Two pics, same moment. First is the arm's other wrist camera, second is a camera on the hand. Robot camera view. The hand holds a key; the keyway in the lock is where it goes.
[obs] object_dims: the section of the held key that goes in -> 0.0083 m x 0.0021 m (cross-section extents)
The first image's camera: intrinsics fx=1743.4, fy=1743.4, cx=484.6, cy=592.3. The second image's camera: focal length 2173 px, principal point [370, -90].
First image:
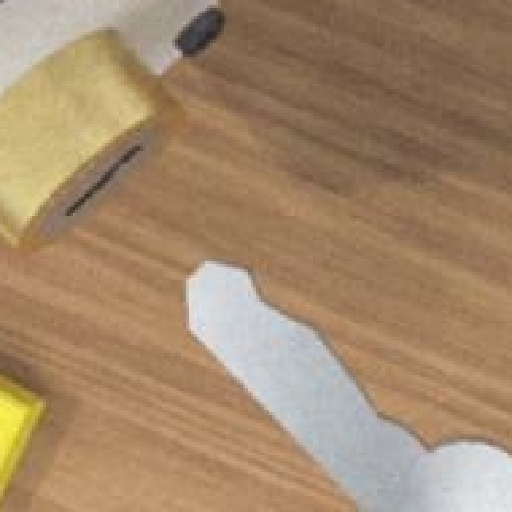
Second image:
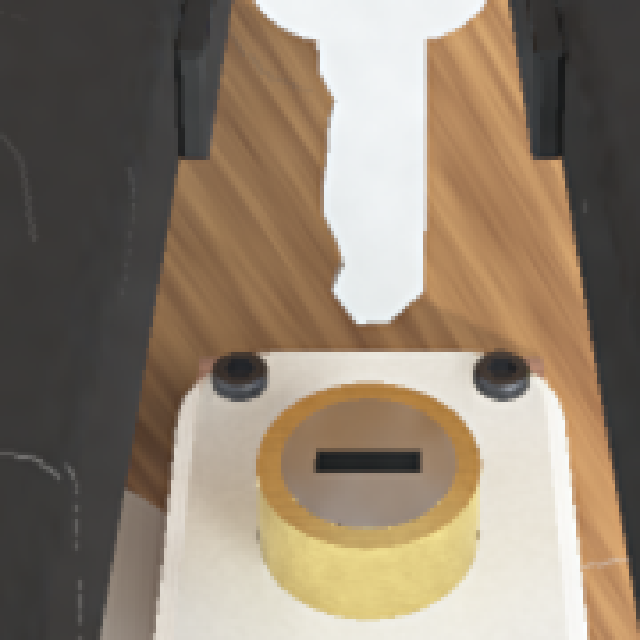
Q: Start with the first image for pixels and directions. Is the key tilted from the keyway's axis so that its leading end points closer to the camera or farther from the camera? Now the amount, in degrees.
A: 9° closer
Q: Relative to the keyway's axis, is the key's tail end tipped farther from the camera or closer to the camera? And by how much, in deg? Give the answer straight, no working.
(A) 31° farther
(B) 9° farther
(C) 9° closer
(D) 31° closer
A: B
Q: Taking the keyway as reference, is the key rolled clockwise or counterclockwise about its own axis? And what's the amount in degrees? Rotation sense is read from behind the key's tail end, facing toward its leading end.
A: 0°
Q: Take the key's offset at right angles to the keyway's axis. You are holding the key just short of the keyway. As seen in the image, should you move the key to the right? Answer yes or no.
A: No
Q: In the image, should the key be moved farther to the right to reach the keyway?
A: No
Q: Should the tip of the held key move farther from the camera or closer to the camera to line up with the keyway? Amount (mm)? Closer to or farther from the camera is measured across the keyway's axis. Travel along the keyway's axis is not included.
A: 7 mm closer
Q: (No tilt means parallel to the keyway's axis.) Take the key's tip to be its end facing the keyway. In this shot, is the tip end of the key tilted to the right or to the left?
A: It's tilted to the left.
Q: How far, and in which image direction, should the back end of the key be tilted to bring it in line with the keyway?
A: 2° to the left
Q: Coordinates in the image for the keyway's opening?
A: [102, 180]
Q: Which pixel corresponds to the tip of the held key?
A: [199, 268]
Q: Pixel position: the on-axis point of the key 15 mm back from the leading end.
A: [317, 392]
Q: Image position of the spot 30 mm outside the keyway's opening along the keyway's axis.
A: [339, 452]
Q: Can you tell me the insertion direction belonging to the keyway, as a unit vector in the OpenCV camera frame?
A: [-0.65, -0.75, -0.10]
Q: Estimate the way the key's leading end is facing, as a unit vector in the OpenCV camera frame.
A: [-0.66, -0.70, -0.26]
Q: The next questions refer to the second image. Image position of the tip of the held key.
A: [372, 315]
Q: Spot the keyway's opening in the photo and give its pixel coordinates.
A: [368, 461]
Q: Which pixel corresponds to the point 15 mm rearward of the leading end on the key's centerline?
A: [371, 152]
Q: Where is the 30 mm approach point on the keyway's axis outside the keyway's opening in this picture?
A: [367, 169]
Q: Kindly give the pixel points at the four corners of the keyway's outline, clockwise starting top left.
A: [315, 451], [421, 450], [422, 472], [315, 472]
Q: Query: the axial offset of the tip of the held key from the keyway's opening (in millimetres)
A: 10
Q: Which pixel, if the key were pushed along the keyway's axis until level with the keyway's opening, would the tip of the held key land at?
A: [372, 403]
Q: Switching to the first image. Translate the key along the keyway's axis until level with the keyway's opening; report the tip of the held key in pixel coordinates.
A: [125, 182]
